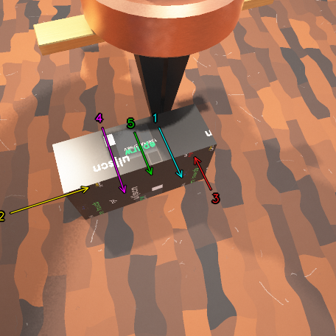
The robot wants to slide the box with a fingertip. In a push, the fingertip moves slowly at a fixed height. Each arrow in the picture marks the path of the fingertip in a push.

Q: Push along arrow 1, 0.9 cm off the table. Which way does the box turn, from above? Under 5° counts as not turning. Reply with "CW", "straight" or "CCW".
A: CW
